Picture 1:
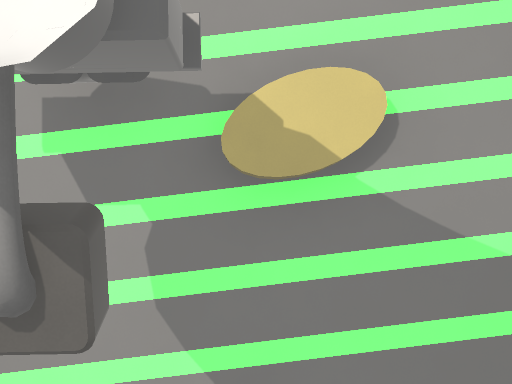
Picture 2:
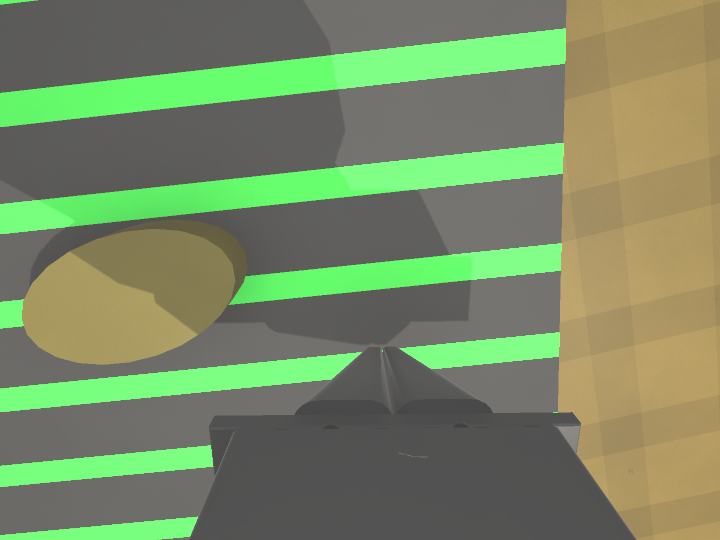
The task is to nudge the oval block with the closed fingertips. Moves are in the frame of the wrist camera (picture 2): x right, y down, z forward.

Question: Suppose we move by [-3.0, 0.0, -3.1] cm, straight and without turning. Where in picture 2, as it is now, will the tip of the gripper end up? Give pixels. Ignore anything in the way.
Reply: [294, 376]

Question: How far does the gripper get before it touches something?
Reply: All the way

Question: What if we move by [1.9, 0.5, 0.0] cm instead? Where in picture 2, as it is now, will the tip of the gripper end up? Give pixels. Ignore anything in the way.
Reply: [430, 369]
